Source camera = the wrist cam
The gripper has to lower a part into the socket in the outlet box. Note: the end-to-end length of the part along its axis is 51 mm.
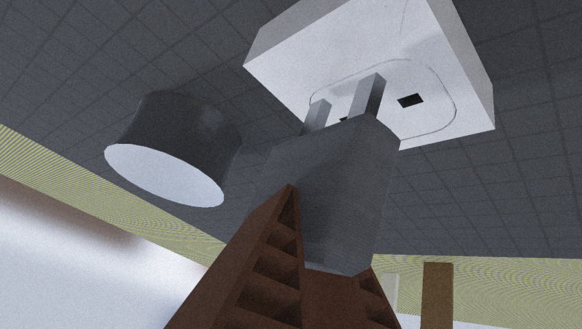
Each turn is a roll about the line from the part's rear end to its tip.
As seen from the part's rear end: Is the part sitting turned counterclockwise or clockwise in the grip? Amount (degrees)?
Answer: 0°

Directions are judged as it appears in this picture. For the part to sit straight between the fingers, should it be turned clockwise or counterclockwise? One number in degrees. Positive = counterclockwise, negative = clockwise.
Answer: 0

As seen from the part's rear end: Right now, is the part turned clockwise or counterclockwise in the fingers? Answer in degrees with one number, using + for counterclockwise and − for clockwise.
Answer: 0
